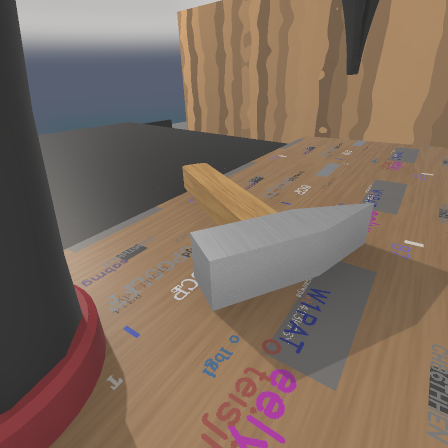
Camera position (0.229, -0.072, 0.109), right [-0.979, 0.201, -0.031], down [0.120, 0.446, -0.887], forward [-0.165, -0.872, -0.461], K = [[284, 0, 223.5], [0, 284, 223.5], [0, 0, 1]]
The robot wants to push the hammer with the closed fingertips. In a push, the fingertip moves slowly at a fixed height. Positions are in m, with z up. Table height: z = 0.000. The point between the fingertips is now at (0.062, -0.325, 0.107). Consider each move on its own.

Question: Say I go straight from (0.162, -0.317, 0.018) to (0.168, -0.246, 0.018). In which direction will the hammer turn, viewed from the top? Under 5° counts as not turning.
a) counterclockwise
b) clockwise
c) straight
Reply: a

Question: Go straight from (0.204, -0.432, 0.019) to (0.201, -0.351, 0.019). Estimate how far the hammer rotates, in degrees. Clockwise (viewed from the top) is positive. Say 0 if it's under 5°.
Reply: 0

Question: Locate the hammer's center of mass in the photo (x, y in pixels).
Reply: (271, 243)

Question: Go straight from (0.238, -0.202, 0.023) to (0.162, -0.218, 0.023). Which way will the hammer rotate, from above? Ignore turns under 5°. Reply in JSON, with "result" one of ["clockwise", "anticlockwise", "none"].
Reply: {"result": "none"}

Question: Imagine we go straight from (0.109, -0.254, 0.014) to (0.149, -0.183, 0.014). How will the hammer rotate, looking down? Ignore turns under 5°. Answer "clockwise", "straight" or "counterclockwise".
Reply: clockwise

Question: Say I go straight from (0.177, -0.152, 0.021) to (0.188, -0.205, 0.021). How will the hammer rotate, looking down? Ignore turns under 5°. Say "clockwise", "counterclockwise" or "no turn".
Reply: clockwise

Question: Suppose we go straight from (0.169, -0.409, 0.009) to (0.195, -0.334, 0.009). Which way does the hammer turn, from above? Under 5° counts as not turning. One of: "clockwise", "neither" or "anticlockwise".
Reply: anticlockwise

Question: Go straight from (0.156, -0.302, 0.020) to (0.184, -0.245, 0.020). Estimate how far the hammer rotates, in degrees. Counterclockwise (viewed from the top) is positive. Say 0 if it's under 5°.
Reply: 29

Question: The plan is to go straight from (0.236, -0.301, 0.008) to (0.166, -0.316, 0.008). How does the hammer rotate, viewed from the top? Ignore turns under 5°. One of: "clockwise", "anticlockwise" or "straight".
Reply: clockwise

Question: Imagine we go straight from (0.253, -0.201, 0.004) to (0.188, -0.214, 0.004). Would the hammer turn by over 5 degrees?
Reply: No

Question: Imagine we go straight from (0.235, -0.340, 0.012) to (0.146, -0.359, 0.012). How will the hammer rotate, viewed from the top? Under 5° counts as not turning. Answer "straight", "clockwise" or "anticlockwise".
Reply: clockwise

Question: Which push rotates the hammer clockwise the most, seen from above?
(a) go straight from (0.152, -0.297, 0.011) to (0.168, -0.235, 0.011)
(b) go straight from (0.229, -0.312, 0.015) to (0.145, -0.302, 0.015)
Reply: (b)

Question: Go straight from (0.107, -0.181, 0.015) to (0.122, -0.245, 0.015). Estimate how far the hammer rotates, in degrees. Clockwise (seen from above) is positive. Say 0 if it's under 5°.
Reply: -28

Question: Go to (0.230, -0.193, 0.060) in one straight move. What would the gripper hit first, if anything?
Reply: Nothing

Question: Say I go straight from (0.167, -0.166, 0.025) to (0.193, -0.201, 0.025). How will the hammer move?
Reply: It slides, and turns clockwise by about 15° (seen from above).

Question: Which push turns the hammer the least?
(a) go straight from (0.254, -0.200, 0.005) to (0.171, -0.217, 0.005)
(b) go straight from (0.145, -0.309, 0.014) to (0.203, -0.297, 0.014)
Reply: (a)
